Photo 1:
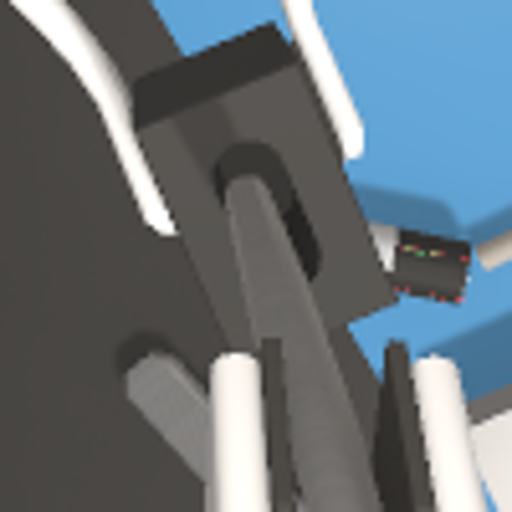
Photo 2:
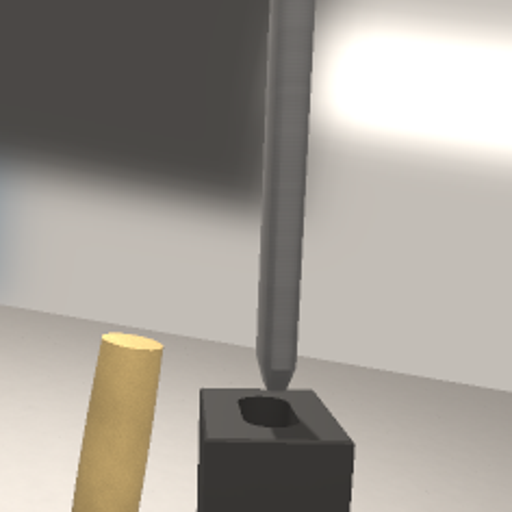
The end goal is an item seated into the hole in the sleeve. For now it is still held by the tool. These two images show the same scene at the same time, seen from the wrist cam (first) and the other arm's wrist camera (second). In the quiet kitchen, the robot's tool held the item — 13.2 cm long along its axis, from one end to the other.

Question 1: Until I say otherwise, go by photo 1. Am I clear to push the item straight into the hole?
Yes. It's lined up and straight, so guide it straight in.
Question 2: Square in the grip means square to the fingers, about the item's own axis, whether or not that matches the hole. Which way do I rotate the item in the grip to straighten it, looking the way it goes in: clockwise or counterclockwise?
clockwise
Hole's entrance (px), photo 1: [267, 217]
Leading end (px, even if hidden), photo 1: [262, 231]
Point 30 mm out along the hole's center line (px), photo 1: [289, 290]
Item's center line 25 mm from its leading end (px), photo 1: [281, 293]
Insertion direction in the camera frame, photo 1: [0.00, -0.13, 0.99]
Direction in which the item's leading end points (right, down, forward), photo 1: [-0.01, -0.13, 0.99]
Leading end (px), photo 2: [274, 385]
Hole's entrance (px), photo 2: [267, 410]
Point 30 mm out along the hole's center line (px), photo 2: [276, 214]
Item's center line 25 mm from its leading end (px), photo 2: [281, 221]
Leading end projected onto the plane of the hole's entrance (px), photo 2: [272, 410]
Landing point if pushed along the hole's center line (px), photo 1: [260, 222]
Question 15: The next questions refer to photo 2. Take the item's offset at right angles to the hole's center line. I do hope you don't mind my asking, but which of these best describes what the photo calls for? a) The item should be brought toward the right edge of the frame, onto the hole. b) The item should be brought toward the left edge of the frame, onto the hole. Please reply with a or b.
b
